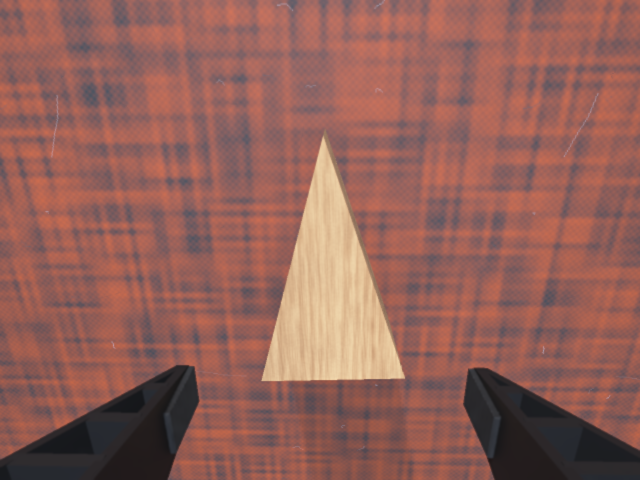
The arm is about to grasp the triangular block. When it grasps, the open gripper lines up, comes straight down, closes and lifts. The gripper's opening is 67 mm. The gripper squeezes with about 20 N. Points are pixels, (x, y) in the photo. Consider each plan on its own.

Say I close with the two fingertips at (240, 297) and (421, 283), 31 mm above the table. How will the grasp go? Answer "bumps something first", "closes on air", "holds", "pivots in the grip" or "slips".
holds

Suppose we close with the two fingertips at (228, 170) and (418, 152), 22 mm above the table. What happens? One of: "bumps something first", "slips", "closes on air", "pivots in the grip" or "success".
success

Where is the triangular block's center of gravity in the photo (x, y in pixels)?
(330, 282)

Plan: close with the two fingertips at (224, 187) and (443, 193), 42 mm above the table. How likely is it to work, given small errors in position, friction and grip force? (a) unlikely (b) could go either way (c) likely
b

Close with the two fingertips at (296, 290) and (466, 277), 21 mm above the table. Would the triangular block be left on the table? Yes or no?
Yes

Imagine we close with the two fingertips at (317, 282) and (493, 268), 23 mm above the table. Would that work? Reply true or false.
false

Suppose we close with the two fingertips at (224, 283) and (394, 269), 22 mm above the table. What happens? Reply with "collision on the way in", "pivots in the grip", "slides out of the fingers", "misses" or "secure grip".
secure grip

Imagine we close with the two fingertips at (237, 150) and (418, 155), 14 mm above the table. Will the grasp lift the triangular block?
Yes.

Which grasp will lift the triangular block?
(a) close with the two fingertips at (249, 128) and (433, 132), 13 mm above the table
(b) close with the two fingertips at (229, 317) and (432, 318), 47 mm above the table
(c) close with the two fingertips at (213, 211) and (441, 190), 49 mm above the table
(a)
